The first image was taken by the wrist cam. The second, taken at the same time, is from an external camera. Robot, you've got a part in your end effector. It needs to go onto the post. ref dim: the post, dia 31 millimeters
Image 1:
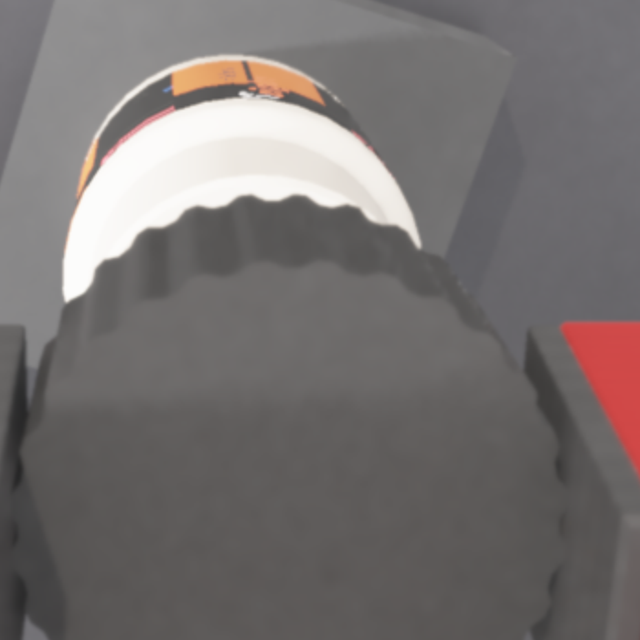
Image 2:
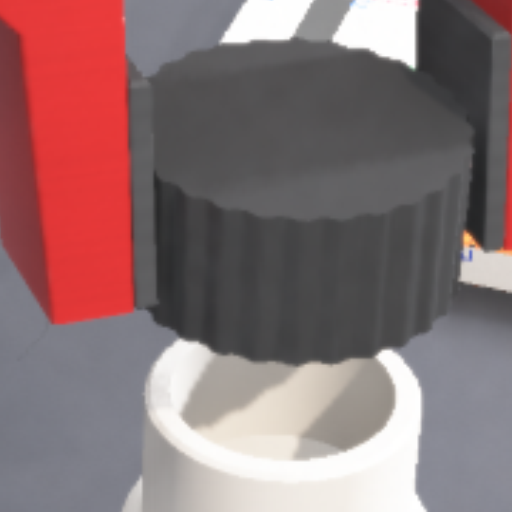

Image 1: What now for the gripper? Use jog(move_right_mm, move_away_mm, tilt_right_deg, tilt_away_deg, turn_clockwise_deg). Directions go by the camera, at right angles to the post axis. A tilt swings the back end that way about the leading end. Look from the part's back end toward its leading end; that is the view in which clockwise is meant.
jog(0.0, 0.0, 0, 0, 0)
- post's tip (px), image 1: (256, 349)
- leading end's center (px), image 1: (270, 423)
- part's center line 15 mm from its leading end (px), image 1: (285, 509)
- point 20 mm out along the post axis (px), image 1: (273, 439)
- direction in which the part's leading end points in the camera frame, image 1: [-0.02, -0.23, 0.97]
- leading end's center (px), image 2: (291, 265)
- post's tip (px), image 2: (283, 390)
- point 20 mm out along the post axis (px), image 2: (292, 241)
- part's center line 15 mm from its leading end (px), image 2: (298, 147)
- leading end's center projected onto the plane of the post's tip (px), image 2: (283, 390)
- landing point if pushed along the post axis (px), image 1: (256, 349)
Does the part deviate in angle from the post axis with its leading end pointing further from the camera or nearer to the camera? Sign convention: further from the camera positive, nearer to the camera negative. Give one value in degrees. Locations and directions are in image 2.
0
